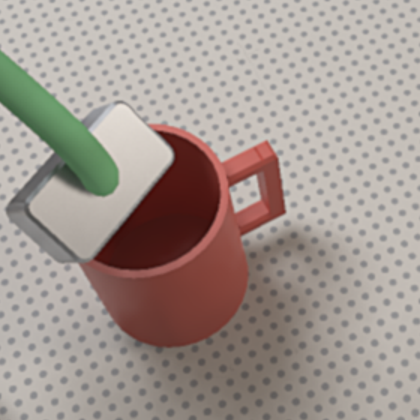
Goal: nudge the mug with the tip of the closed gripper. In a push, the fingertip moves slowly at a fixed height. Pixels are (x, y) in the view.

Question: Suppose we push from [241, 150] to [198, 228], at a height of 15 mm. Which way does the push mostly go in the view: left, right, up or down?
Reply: down

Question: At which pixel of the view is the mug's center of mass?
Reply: [172, 241]

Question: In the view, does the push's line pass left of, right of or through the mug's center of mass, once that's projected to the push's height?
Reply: Through it

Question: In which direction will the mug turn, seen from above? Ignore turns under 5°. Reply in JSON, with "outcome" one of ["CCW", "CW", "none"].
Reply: {"outcome": "none"}
